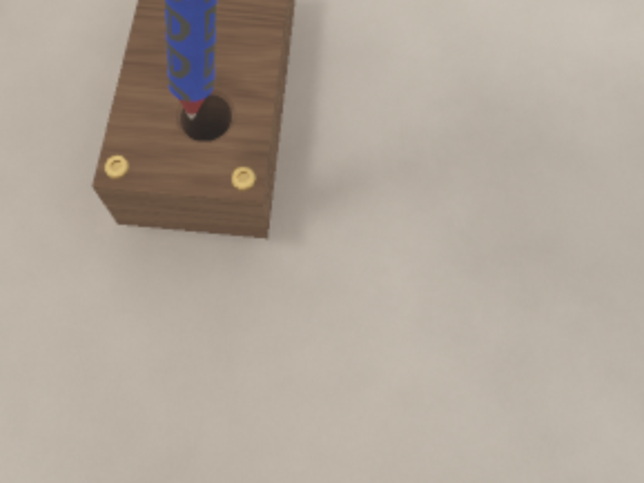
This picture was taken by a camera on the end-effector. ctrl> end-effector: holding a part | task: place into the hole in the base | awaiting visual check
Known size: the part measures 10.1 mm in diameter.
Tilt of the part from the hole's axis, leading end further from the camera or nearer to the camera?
Nearer
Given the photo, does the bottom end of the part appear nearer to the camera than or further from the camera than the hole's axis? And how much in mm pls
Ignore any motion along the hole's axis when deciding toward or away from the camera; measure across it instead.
12 mm nearer
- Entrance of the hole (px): (205, 115)
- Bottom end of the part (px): (191, 117)
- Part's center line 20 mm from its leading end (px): (191, 61)
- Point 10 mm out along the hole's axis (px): (201, 99)
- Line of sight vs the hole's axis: 26°
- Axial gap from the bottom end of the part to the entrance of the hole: 26 mm
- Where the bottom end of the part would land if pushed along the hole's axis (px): (204, 160)
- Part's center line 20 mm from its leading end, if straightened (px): (179, 76)
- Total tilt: 12°
